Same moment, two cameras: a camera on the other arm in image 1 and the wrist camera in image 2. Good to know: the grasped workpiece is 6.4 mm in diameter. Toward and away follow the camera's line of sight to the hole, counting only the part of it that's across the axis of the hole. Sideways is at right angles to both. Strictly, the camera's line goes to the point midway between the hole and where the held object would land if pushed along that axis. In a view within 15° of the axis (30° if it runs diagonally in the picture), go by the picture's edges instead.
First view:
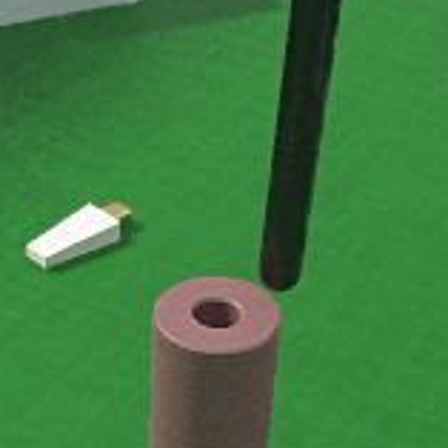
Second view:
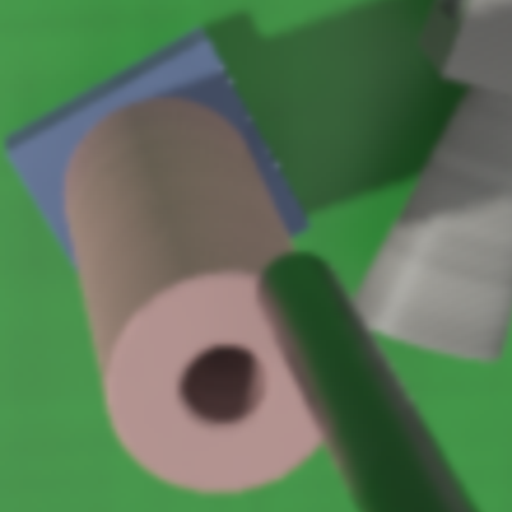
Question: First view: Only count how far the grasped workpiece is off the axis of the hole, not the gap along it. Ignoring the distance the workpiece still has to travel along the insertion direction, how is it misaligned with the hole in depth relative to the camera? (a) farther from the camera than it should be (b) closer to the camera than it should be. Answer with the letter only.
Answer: a

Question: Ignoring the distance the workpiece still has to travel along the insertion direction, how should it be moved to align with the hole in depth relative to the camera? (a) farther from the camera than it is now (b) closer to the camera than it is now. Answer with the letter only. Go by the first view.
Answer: b

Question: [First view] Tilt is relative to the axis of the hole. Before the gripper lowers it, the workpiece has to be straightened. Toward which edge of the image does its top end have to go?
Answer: Left

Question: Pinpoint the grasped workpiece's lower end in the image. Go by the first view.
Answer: (277, 288)

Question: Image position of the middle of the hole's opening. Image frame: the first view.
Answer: (217, 312)

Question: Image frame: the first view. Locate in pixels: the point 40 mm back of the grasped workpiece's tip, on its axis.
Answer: (313, 25)

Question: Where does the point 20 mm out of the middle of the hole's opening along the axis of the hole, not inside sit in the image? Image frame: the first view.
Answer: (225, 192)

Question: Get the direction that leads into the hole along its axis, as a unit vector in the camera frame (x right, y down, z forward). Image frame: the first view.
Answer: [0.01, 0.72, 0.70]

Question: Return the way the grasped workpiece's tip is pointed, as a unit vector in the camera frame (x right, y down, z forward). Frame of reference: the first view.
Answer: [-0.02, 0.73, 0.68]

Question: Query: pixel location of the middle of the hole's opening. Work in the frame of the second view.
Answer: (226, 386)

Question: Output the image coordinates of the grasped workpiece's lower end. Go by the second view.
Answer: (290, 279)

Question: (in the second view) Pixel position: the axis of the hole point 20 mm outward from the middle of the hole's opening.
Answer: (262, 493)

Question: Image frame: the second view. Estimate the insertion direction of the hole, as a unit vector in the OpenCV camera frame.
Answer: [0.00, -0.38, 0.92]

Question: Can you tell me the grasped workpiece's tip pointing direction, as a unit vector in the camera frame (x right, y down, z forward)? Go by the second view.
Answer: [-0.01, -0.35, 0.94]

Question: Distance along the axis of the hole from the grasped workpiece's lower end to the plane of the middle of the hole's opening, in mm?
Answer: 0.9 mm

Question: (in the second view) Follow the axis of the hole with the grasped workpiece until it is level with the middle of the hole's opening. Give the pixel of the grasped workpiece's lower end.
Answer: (289, 275)

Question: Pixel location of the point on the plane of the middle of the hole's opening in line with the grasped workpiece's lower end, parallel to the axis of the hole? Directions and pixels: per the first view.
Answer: (277, 292)
